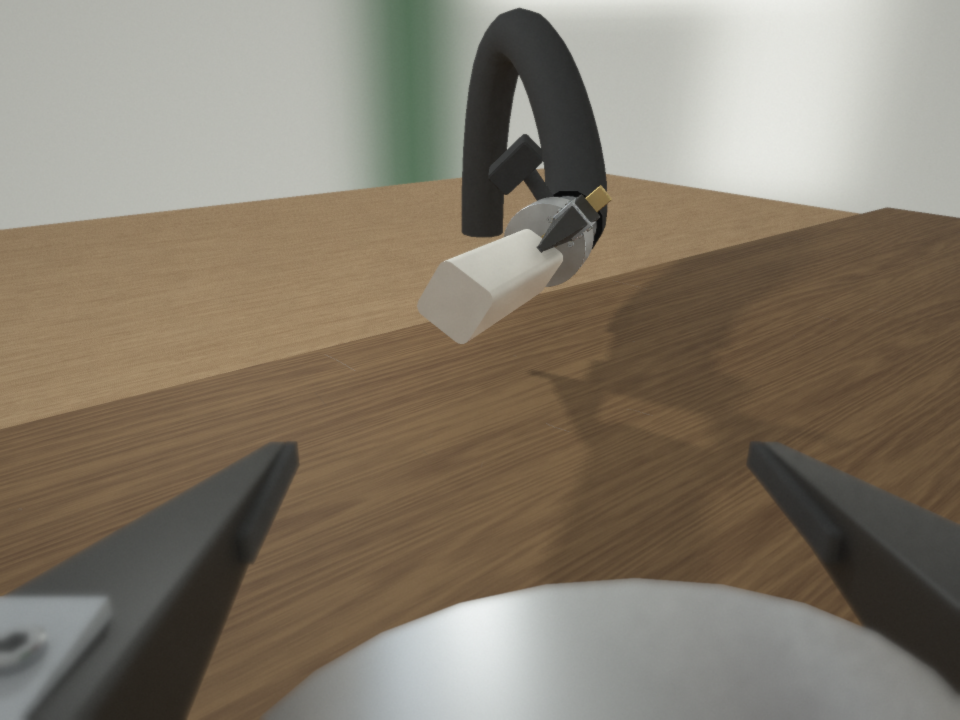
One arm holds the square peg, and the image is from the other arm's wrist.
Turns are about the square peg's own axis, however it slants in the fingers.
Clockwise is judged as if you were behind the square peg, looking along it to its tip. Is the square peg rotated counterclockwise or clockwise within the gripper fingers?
Clockwise

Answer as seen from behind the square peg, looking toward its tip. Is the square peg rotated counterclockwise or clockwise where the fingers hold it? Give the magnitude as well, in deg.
Clockwise, 15°
